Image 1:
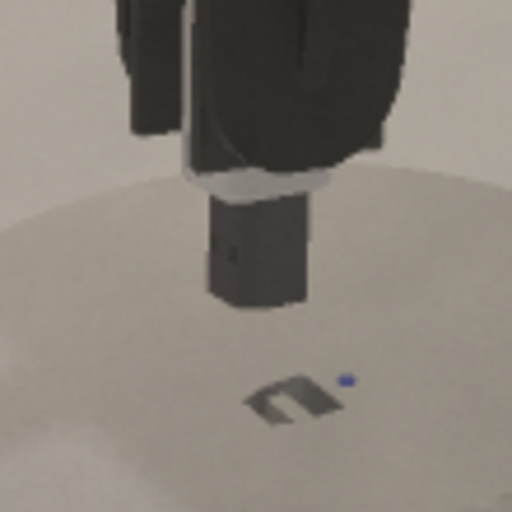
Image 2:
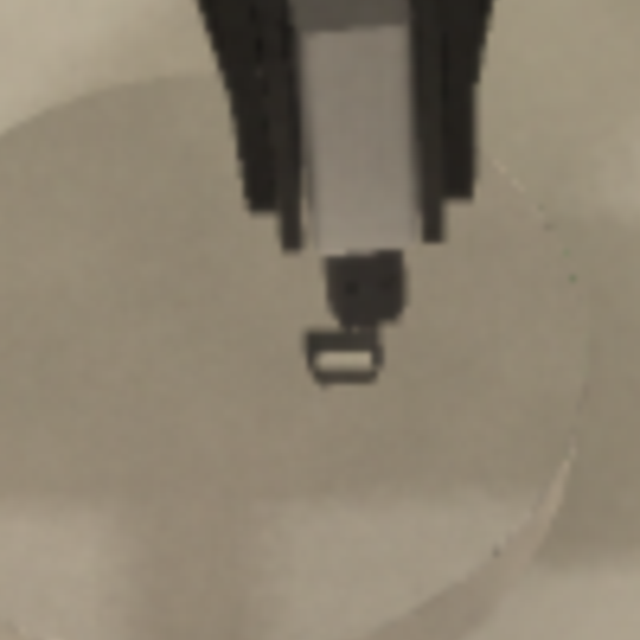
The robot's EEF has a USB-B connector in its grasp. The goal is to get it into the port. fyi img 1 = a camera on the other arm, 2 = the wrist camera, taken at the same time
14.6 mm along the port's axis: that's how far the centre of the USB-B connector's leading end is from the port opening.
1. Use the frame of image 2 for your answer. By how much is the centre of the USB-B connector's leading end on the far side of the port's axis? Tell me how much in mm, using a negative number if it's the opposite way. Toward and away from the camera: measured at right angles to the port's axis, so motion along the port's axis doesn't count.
-4.3
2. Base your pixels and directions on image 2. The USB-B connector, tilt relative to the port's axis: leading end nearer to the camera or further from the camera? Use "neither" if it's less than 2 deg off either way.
nearer
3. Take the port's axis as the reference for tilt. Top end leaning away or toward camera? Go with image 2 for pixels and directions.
away
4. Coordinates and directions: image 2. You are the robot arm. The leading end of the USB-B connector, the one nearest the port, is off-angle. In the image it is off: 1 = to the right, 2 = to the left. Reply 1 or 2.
1
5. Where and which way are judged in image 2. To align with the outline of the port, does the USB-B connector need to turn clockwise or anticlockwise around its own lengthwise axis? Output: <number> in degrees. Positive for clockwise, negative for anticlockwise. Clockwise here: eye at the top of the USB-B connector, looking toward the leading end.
4
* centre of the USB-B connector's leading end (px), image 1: (253, 296)
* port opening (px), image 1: (290, 401)
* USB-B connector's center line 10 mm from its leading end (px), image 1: (256, 201)
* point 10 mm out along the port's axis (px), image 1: (284, 316)
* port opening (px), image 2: (344, 356)
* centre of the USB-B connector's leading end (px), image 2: (366, 303)
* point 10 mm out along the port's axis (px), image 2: (344, 299)
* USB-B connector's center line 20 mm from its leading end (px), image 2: (357, 148)
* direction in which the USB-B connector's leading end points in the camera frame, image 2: [0.07, 0.75, 0.65]
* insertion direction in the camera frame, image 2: [0.01, 0.66, 0.75]
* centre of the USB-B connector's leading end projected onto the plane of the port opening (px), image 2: (365, 386)
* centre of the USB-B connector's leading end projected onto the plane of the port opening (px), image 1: (263, 422)
